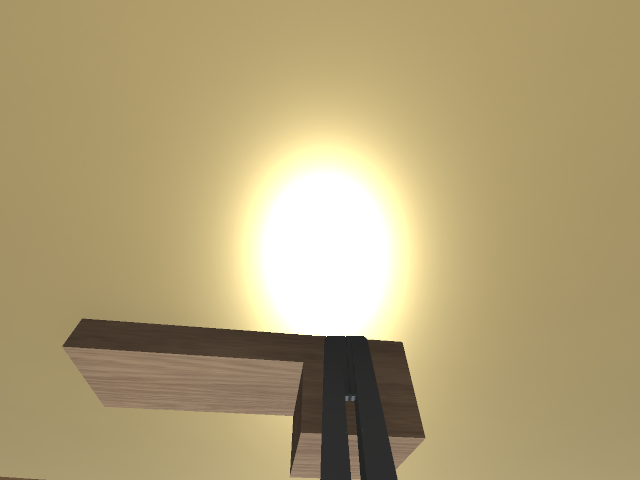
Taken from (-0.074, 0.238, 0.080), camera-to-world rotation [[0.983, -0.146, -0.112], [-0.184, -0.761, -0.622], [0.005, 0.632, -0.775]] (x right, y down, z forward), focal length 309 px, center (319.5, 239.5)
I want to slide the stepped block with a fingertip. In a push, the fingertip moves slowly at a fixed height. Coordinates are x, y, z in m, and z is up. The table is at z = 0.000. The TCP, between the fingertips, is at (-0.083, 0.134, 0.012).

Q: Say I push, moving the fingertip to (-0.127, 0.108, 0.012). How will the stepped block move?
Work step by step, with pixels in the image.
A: The push goes from (345, 338) to (258, 381).
In the image, it goes mostly left.
The center of mass is at (284, 394). Projected to the push's height, it's at (285, 389).
The push's line passes above the center of mass.
Pushing left, above the center of mass, turns it counterclockwise.
Answer: It slides, and turns counterclockwise by about 10° (seen from above).

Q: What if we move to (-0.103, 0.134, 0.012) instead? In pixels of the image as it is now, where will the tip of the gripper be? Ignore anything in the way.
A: (294, 344)

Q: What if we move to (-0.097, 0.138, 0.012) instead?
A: (307, 336)

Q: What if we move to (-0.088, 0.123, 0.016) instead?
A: (337, 364)

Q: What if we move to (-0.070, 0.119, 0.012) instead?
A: (383, 355)

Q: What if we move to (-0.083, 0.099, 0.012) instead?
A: (355, 382)
